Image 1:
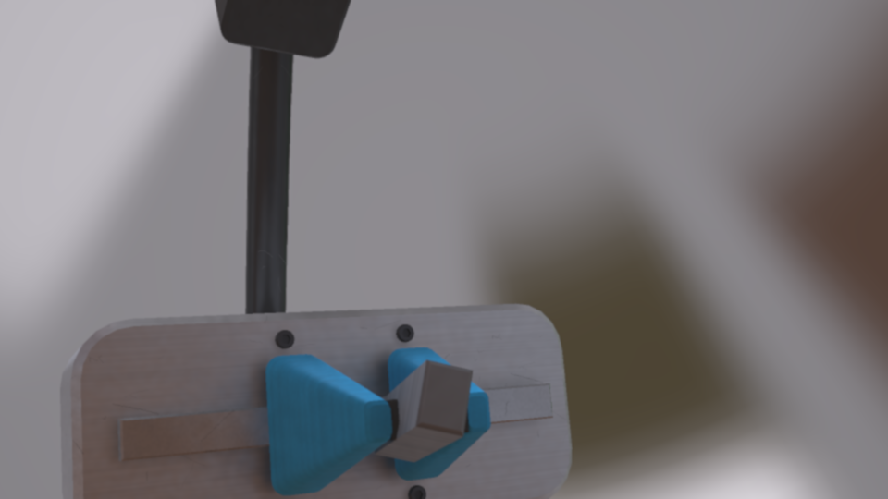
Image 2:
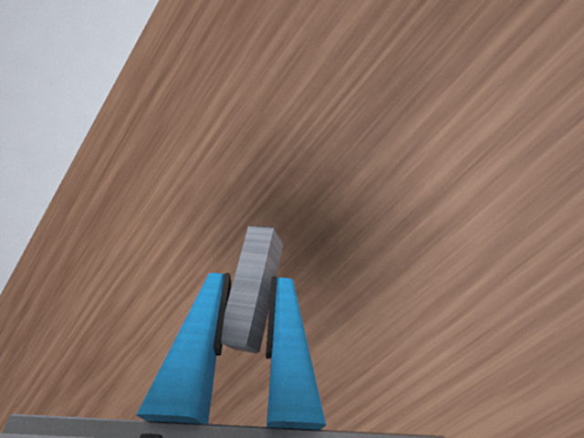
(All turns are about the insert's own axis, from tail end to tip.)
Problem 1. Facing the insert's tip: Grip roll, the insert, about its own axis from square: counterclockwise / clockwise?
Clockwise
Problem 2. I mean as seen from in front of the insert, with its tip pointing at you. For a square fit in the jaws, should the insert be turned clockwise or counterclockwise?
Counterclockwise
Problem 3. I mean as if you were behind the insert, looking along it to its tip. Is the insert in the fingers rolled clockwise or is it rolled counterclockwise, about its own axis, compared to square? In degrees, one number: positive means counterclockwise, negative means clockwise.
+18
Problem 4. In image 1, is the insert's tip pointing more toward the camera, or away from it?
Toward
